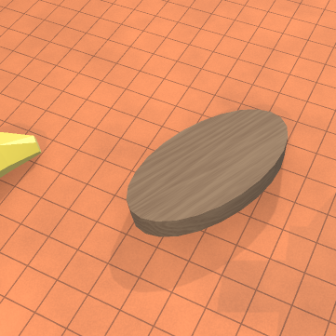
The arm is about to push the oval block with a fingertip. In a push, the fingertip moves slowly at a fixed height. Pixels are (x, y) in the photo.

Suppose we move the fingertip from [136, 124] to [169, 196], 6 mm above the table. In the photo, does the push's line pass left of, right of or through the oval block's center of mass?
Left of it

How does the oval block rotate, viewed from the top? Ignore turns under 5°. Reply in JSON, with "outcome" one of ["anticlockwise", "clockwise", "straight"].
{"outcome": "anticlockwise"}
